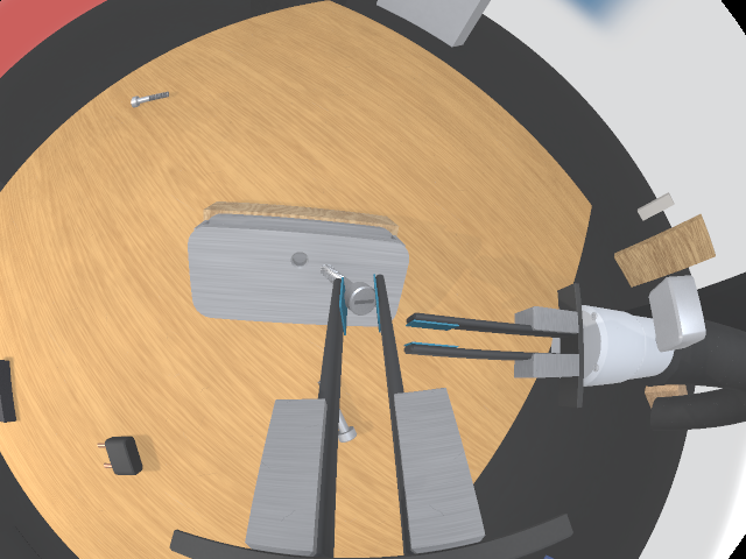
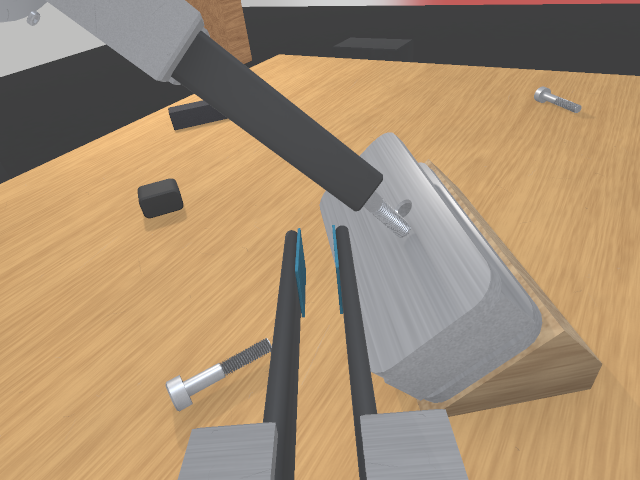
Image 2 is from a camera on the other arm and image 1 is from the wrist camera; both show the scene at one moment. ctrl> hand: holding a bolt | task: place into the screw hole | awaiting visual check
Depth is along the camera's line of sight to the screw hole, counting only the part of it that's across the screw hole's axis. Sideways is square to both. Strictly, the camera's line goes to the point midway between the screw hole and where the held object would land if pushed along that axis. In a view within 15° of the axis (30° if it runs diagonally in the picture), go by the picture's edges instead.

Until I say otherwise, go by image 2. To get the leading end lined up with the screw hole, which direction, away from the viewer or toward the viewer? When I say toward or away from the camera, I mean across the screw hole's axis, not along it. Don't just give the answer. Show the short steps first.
Image 2: leading end at (403, 229), screw hole at (402, 209)
Image 1: leading end at (326, 269), screw hole at (299, 260)
Let g be the gap along the axis, d the offset away from image 2's camera, and s the offset downward in image 2
s ≈ 7.4 mm
In image 2 it looks -6.3 mm out along the axis: 0.81 g + 0.58 d - 0.01 s = -6.3
In image 1 it looks 16.8 mm across the axis (right is positive): -0.98 d + 0.18 s = 16.8
Solving: g = 3.6 mm, d = -15.8 mm
=> Away
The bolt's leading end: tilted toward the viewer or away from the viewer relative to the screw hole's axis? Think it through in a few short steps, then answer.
If it were straight, the bolt would be seen about 53° from end-on
It's seen about 37° from end-on
Its back end leans 53 - 37 = 16° toward the viewer, so its leading end points away from the viewer
=> Away
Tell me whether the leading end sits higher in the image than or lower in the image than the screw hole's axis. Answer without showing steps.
Lower
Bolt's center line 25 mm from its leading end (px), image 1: (341, 282)
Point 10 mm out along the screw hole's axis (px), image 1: (299, 266)
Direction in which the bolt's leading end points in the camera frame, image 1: [-0.45, -0.33, 0.83]
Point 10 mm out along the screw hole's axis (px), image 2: (389, 198)
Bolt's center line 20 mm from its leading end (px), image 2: (382, 210)
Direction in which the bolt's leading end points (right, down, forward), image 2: [0.58, 0.39, 0.72]
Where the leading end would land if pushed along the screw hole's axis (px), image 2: (407, 233)
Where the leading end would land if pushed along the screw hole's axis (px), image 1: (325, 267)
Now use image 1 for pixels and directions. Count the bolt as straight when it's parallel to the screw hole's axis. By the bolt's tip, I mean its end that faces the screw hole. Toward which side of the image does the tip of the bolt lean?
Left
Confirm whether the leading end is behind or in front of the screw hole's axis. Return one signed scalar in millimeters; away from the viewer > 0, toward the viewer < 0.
+6.5
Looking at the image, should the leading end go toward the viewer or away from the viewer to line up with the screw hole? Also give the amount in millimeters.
Toward, 6.5 mm
